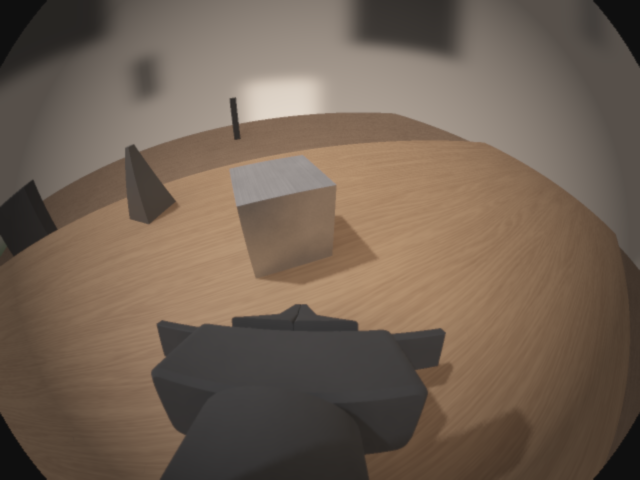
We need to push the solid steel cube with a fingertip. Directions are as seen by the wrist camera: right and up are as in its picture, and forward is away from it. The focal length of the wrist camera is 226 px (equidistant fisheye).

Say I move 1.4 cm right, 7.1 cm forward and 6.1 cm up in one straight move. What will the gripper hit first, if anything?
The solid steel cube

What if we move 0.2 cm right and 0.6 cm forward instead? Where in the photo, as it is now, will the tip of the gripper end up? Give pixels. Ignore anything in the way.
(304, 312)

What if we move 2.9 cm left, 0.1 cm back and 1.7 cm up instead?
(253, 287)

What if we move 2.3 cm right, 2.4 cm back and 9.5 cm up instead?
(342, 140)
